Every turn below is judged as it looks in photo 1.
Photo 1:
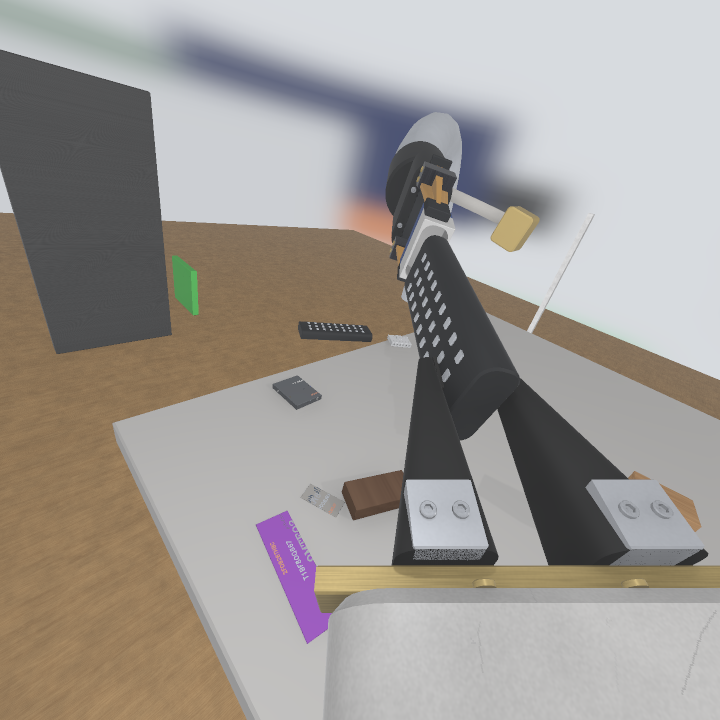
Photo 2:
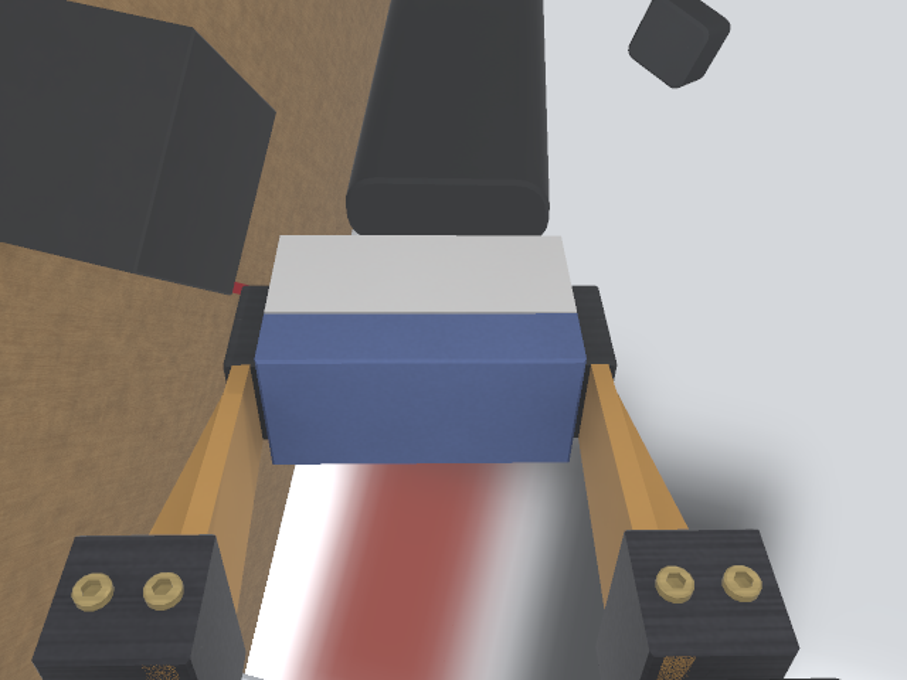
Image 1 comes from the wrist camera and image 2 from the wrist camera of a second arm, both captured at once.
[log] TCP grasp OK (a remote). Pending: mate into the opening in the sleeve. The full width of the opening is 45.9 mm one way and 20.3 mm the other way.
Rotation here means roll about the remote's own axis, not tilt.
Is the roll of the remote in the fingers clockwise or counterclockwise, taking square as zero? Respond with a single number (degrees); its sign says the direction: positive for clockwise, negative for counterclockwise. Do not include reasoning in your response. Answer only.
+19

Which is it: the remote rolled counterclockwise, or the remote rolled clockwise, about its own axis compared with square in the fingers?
Clockwise
